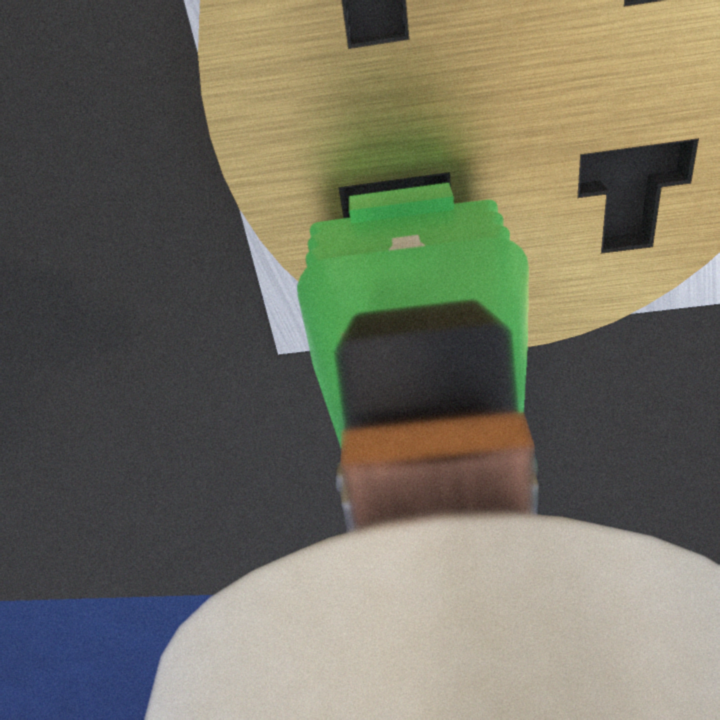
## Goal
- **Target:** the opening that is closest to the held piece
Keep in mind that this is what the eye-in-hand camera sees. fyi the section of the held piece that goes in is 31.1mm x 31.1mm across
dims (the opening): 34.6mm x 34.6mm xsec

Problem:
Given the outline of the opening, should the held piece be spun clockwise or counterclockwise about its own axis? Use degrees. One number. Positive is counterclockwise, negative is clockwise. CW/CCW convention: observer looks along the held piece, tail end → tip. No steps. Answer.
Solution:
0
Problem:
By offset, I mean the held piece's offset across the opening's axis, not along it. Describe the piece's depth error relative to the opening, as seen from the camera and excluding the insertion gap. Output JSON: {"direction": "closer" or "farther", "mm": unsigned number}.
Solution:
{"direction": "closer", "mm": 3}
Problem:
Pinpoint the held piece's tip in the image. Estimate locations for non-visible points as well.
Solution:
(403, 233)
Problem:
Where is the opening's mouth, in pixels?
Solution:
(399, 231)
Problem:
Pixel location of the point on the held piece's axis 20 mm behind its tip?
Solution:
(407, 261)
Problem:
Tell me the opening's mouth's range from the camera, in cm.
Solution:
22.2 cm
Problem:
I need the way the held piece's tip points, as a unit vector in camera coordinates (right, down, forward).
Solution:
[0.00, -0.58, 0.81]
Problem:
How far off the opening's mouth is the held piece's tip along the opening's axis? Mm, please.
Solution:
9 mm
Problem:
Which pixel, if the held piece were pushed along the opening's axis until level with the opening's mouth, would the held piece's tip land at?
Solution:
(402, 222)
